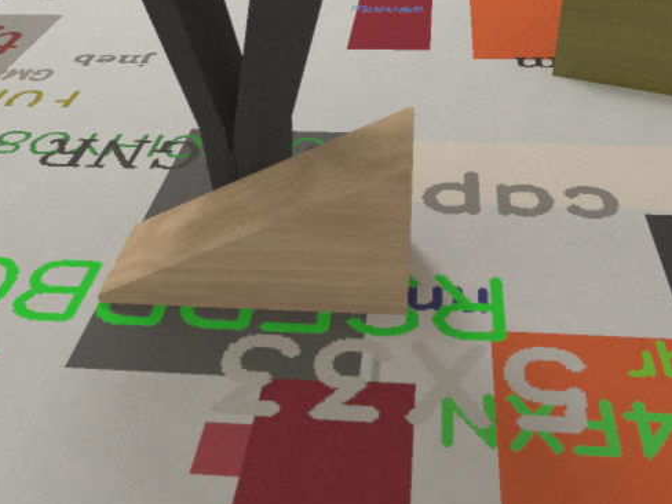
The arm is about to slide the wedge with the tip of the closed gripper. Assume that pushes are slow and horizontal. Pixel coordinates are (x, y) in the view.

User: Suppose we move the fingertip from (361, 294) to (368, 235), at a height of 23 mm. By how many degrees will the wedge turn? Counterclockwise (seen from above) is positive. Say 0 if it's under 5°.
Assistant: 19
